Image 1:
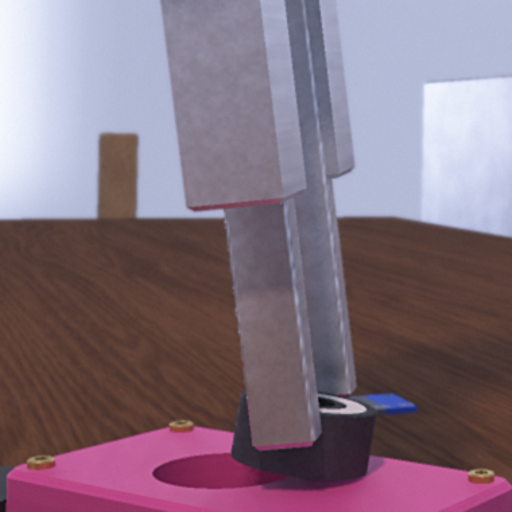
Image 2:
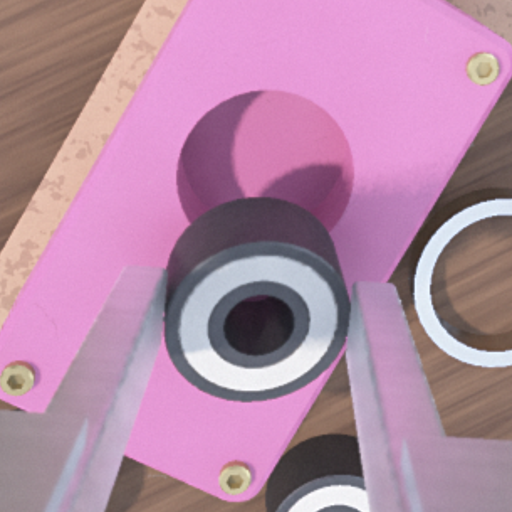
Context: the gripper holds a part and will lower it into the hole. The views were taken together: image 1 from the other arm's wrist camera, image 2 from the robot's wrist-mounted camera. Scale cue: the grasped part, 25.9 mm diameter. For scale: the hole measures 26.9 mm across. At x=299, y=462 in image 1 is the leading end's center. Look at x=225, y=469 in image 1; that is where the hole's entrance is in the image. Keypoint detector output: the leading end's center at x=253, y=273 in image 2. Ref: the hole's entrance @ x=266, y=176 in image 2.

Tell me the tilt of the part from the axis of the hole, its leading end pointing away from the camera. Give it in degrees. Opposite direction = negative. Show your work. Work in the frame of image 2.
If it were straight, the part would be seen about 27° from end-on
It's seen about 35° from end-on
Its back end leans 35 - 27 = 8° away from the camera, so its leading end points toward the camera
Final answer: -8

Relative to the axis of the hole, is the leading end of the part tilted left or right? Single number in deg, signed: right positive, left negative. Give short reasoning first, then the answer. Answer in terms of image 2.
Leading end at x=253, y=273
10 mm back along its center line: x=258, y=317
If it were straight, that would be at x=254, y=308
The difference has a component of 3.8 px right
At about 7.23 px/mm, that's 3.8 / 7.23 = 0.5 mm
Its back end leans asin(0.5 / 10) = 3° that way, so its leading end points left
Final answer: -3

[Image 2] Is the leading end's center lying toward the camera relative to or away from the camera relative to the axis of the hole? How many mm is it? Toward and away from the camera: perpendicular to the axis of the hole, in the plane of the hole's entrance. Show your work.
Image 2: leading end at x=253, y=273, hole at x=266, y=176
Image 1: leading end at x=299, y=462, hole at x=225, y=469
Let g be the gap along the axis, d the offset away from image 2's camera, and s the offset to the right in image 2
s ≈ -2.7 mm
In image 2 it looks 13.9 mm out along the axis: 0.36 g + 0.93 d + 0.03 s = 13.9
In image 1 it looks 0.9 mm out along the axis: 0.97 g - 0.04 d + 0.24 s = 0.9
Solving: g = 2.2 mm, d = 14.2 mm
Final answer: 14.2 mm away

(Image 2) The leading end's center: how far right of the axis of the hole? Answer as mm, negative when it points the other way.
-2.7
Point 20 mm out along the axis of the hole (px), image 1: x=227, y=365
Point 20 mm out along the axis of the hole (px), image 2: x=270, y=234
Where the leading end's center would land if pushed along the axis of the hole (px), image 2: x=252, y=266
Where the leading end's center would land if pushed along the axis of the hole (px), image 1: x=299, y=473
